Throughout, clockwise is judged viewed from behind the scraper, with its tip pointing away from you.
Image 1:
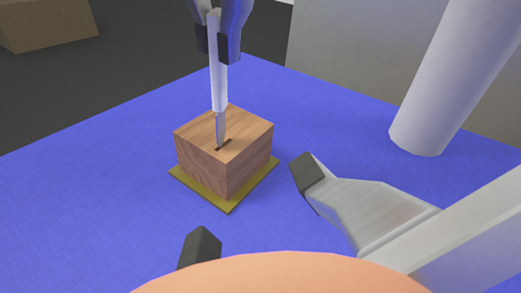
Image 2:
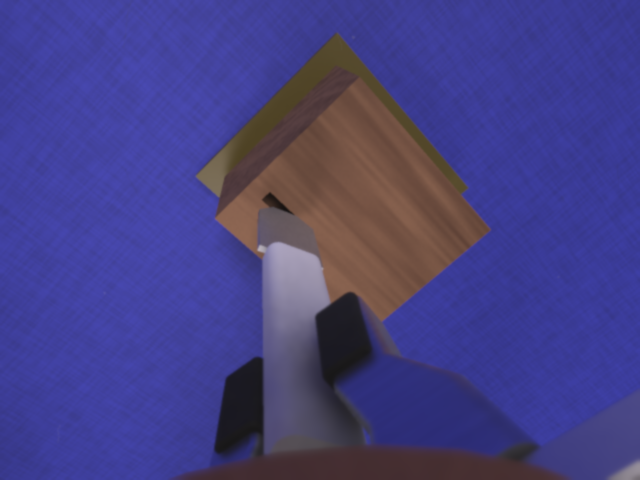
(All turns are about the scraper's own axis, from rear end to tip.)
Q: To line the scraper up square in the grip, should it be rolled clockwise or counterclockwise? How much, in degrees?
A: Clockwise, 29°

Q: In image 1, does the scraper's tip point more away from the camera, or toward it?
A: Away

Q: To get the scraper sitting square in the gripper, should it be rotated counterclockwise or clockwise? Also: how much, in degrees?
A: Clockwise, 29°
